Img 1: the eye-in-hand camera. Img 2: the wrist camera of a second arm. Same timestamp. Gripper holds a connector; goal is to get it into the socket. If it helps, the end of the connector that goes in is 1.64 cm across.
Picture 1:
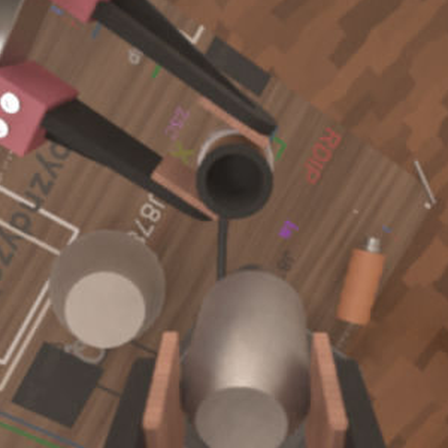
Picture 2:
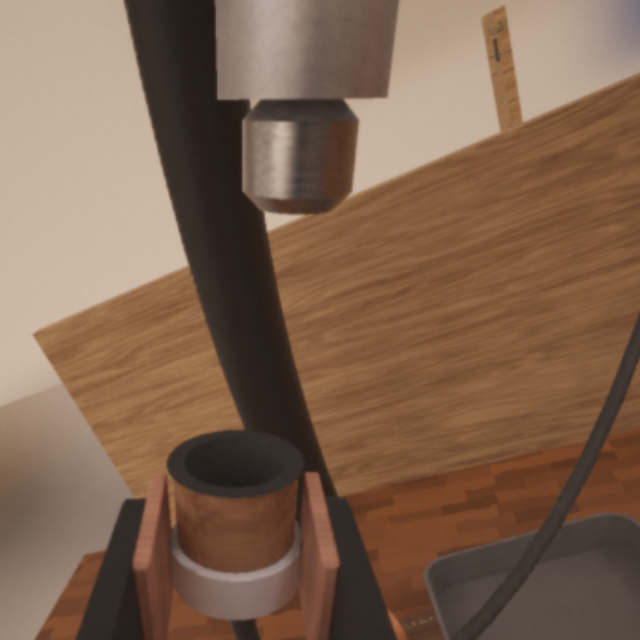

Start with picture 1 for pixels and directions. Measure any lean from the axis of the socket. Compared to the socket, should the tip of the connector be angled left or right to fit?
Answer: Left.
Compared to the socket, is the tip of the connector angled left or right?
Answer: Right.
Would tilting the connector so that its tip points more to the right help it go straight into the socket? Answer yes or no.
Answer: no
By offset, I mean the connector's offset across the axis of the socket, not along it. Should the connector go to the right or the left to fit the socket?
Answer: It should go to the left.
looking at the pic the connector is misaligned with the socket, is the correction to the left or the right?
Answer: to the left
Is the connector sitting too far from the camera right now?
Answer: Yes
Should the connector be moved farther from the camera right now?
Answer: No
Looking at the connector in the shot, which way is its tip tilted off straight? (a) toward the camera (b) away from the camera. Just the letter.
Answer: b
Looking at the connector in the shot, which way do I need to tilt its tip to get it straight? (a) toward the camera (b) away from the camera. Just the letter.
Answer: a
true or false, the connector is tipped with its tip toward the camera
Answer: false
